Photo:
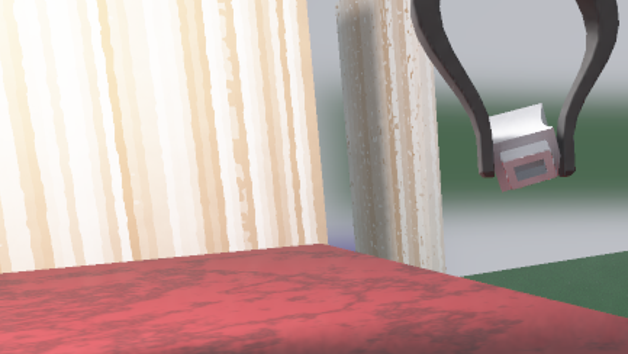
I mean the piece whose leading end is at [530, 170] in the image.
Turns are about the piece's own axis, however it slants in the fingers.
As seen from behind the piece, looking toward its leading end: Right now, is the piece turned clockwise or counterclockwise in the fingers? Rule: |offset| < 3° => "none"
clockwise
